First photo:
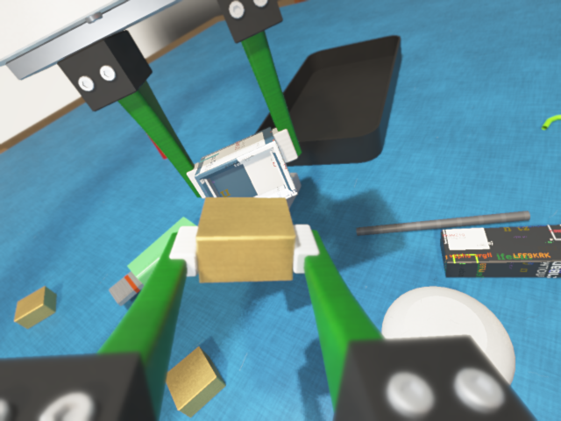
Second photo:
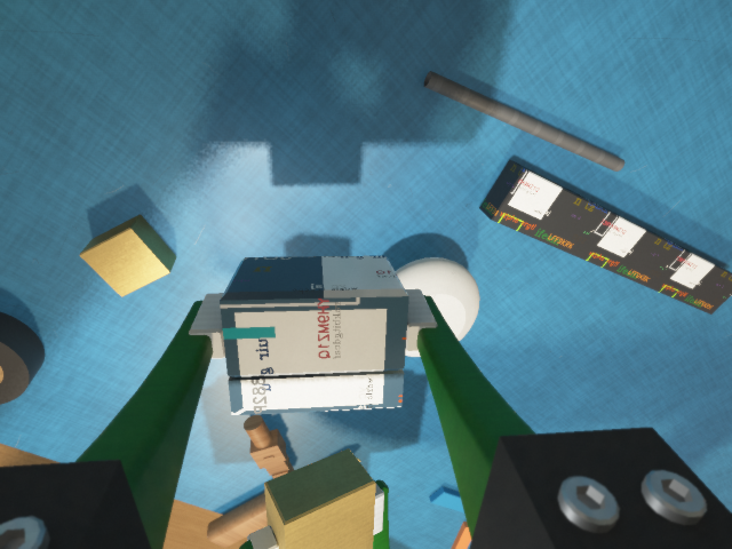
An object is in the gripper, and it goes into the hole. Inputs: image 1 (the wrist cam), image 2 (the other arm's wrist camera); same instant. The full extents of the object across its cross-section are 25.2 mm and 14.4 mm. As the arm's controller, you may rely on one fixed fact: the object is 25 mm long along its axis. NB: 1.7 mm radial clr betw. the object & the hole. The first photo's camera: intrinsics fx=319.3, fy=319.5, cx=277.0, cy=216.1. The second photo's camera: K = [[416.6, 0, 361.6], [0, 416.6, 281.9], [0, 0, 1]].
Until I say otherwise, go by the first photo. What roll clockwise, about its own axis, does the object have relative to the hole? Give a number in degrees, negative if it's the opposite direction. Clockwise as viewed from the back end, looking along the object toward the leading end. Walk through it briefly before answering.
Across its leading end, its midline runs from (208, 216) to (282, 216)
Matched to the hole, that would run from (213, 230) to (279, 202)
So it's rolled about 25° clockwise
Answer: 25
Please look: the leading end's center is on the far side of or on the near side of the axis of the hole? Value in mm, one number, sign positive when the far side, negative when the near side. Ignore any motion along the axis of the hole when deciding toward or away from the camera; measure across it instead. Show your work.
The first photo: leading end at (246, 216), hole at (247, 186)
The second photo: leading end at (320, 481), hole at (318, 379)
Let g be the gap along the axis, d the offset away from the first photo's camera, and s the offset to the right in the first photo
s ≈ -0.6 mm
In the first photo it looks 10.0 mm out along the axis: 0.38 g + 0.93 d + 0.01 s = 10.0
In the second photo it looks 25.8 mm out along the axis: 0.84 g - 0.5 d - 0.22 s = 25.8
Solving: g = 29.7 mm, d = -1.4 mm
Answer: -1.4
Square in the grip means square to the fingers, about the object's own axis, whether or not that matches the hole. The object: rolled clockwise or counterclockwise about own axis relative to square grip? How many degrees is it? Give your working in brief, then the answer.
Across its leading end, its midline runs from (208, 216) to (282, 216)
Square in the fingers, that would run from (208, 216) to (282, 216)
So it's rolled about 0°
Answer: 0°
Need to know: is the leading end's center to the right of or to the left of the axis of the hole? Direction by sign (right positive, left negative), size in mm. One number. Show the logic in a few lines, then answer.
Leading end at (246, 216), hole at (247, 186)
Gap along the axis ≈ 29.8 mm
Pushed straight in, it lands at (245, 182)
Its miss has a component of 1.4 px left
Scale that way ≈ 2.44 px/mm
Offset = 1.4 / 2.44 = 0.6 mm
Answer: -0.6
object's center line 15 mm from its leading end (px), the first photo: (246, 240)
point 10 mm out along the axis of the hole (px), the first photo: (247, 195)
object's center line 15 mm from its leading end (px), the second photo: (320, 523)
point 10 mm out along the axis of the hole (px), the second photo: (318, 414)
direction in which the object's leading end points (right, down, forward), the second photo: [0.02, -0.94, -0.35]
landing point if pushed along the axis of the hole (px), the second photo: (318, 383)
